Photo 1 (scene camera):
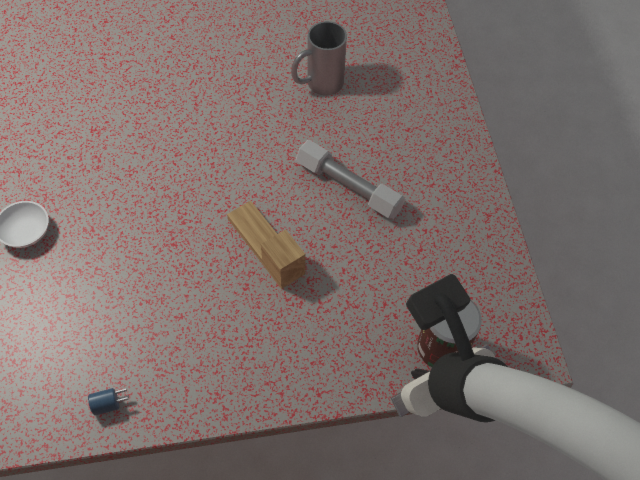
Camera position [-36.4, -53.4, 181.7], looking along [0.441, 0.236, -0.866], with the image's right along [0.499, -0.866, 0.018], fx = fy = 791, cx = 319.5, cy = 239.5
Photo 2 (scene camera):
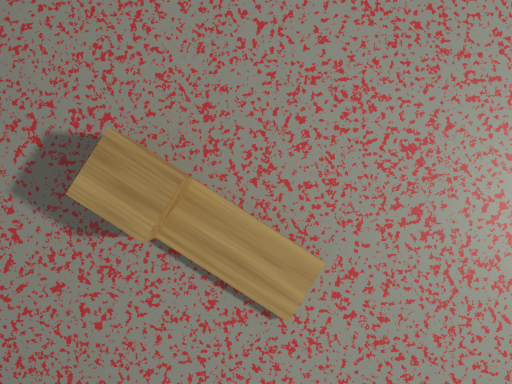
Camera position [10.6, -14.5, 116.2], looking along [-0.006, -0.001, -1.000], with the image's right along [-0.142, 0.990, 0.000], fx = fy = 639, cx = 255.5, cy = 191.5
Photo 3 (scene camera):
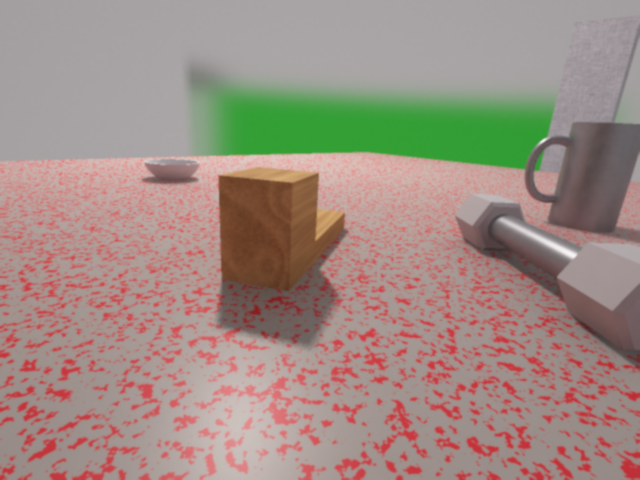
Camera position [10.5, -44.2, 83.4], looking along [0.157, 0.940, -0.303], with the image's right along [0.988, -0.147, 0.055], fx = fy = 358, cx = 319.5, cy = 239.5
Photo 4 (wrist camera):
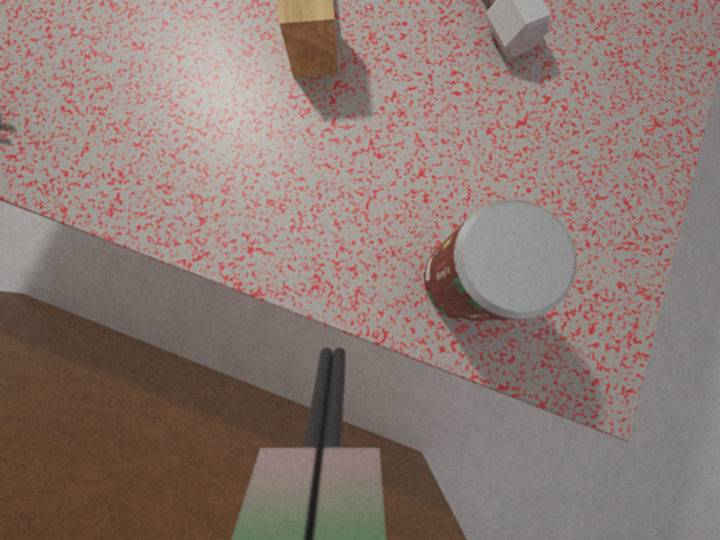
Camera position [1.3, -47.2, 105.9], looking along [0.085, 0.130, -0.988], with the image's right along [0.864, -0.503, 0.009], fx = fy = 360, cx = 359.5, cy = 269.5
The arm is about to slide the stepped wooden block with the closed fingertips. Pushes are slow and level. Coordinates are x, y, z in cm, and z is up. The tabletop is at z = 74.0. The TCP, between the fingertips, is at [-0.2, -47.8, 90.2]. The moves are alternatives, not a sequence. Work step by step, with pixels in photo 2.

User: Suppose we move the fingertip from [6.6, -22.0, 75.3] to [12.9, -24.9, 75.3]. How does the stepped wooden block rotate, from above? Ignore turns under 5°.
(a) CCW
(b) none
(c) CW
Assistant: Center of mass: [171, 207]
Path: [149, 116] to [90, 208]
Looking along the push, its line passes 4.5 cm right of the center of mass.
Pushing on the right turns it counterclockwise.
Answer: a

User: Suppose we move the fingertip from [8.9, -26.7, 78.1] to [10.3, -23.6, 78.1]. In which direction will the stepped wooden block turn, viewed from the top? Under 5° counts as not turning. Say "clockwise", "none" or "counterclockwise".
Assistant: Center of mass: [171, 207]
Path: [58, 137] to [105, 168]
The line of the push goes through the center of mass.
That leaves almost no lever to turn it.
Answer: none
